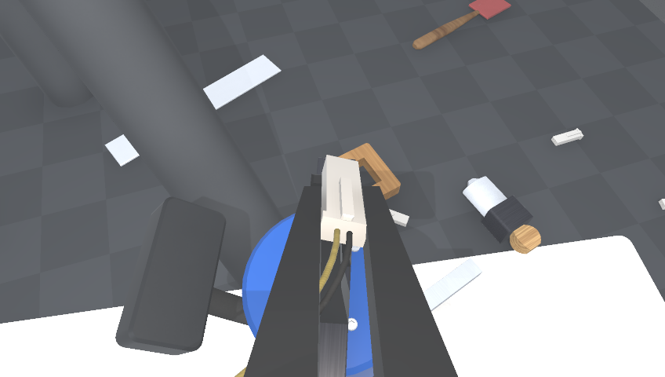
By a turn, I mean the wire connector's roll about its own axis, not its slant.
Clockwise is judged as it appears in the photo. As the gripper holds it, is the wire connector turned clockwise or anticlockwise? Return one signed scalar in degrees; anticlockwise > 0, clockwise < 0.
-14
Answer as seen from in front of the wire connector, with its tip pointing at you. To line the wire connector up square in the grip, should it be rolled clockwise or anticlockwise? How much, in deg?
14° clockwise
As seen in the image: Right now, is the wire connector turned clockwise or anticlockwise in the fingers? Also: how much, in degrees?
14° clockwise
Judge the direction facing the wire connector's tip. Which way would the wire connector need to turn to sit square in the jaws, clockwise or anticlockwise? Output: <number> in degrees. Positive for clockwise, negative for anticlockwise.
14
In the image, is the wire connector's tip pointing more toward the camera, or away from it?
Away
